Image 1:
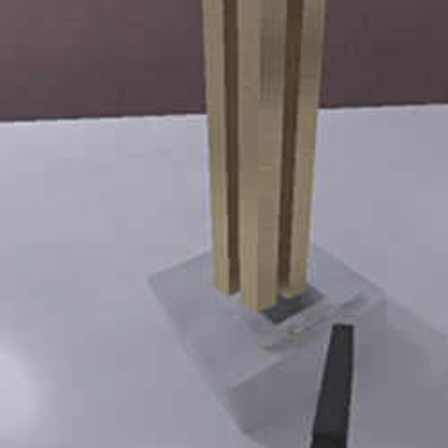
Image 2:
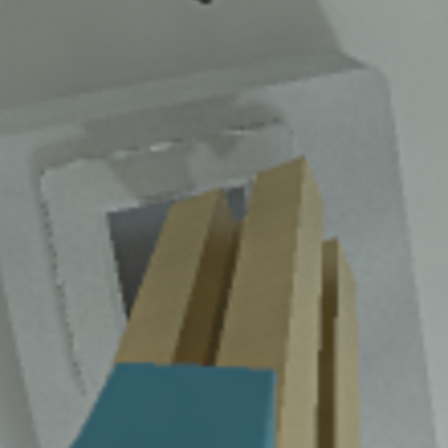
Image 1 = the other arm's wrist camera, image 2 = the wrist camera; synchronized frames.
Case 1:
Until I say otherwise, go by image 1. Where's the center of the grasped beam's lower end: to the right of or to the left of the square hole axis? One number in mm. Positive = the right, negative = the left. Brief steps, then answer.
Tip at x=260, y=289, square hole at x=285, y=293
Gap along the axis ≈ 9.7 mm
Pushed straight in, it lands at x=266, y=312
Its miss has a component of 23.2 px to the left
Scale that way ≈ 3.0 px/mm
Offset = 23.2 / 3.0 = 7.7 mm
So: -7.7
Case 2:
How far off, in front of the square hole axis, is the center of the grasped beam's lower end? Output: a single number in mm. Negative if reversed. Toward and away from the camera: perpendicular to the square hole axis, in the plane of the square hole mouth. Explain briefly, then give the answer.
Image 1: tip at x=260, y=289, square hole at x=285, y=293
Image 2: tip at x=264, y=243, square hole at x=188, y=269
Let g be the gap along the axis, d the offset away from image 1's camera, and s the offset to the right in image 1
s ≈ -7.7 mm
In image 1 it looks 2.9 mm out along the axis: 0.8 g + 0.6 d + 0.02 s = 2.9
In image 2 it looks 11.0 mm across the axis (right is positive): -0.66 d - 0.75 s = 11.0
Solving: g = 9.8 mm, d = -7.9 mm
So: 7.9
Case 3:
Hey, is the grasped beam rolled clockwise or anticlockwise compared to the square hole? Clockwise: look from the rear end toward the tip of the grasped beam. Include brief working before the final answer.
Across its tip, its midline runs from x=234, y=299 to x=283, y=280
Matched to the square hole, that would run from x=230, y=296 to x=287, y=283
So it's rolled about 13° anticlockwise
So: anticlockwise
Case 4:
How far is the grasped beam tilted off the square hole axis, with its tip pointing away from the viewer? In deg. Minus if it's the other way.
-7
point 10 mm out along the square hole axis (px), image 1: x=280, y=269
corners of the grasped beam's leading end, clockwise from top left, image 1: x=213, y=287, x=263, y=270, x=305, y=291, x=256, y=312
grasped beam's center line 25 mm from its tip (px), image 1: x=261, y=213
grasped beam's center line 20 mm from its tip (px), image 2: x=256, y=295
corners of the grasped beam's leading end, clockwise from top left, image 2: x=171, y=204, x=305, y=155, x=356, y=282, x=225, y=328
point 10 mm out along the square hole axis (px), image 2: x=200, y=288
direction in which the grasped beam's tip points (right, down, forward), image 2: [-0.02, -0.24, 0.97]
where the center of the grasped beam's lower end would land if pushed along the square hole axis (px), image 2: x=250, y=226
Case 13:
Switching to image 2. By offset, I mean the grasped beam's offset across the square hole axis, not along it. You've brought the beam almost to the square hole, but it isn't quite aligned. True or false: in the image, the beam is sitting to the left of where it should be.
False
